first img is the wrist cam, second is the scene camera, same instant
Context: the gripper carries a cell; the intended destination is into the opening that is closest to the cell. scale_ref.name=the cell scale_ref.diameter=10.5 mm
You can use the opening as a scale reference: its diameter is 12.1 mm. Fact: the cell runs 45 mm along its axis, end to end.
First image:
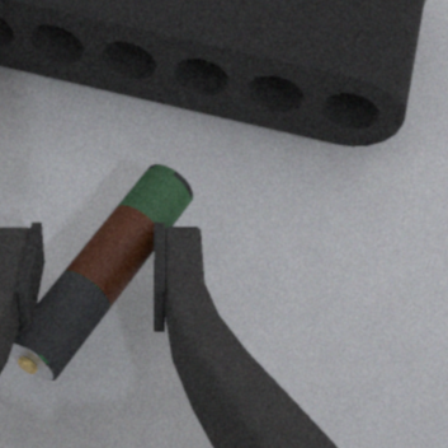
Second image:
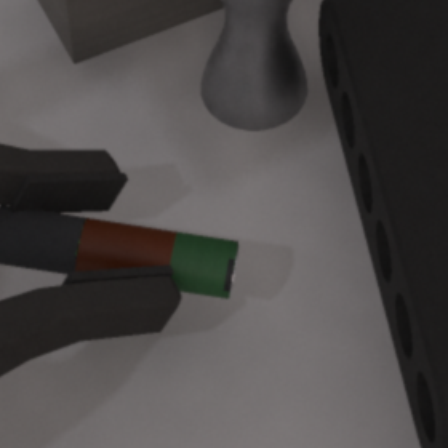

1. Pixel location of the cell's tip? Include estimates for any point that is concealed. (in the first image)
(171, 183)
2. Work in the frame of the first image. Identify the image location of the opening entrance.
(201, 77)
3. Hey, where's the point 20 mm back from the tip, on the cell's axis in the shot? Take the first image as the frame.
(111, 258)
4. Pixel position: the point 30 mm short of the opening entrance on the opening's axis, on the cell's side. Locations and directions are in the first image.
(164, 197)
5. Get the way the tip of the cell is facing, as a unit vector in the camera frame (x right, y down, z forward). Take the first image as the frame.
[0.52, -0.68, 0.52]
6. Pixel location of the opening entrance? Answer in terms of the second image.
(383, 251)
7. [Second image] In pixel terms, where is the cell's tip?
(235, 270)
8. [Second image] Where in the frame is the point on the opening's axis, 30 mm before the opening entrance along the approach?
(226, 276)
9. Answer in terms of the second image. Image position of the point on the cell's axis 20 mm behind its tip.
(126, 253)
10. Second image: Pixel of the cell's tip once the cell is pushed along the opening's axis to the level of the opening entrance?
(386, 245)
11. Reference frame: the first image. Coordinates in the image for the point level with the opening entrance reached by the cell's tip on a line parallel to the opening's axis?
(206, 68)
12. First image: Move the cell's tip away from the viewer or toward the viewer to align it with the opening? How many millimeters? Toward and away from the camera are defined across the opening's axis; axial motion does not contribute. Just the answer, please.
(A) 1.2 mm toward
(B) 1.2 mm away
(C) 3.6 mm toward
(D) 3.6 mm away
D
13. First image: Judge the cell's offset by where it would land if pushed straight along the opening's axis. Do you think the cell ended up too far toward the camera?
Yes
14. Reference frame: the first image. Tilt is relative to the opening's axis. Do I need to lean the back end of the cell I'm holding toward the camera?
No.
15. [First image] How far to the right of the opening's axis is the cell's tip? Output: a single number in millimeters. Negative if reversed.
0.5
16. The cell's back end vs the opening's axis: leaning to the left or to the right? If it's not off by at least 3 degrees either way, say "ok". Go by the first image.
left
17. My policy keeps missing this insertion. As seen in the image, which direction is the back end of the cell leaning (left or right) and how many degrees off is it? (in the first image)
Left, 18 degrees
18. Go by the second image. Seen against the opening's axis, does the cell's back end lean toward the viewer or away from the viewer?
away
